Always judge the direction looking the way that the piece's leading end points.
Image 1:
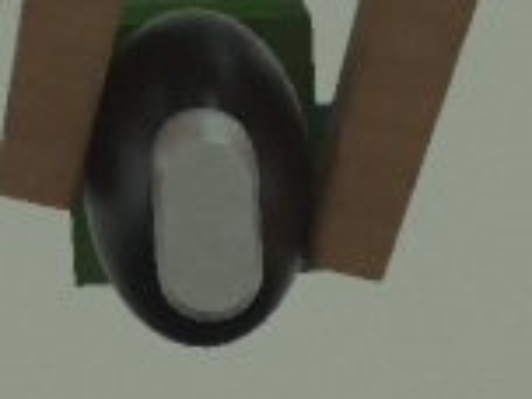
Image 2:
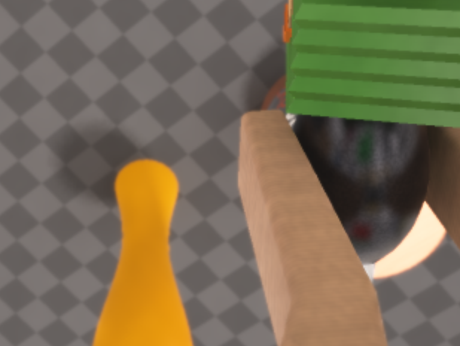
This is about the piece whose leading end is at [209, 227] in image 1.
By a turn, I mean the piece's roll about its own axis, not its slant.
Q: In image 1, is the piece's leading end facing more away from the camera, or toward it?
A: Toward
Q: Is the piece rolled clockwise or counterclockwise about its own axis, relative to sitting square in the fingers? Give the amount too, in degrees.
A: 16.7° clockwise
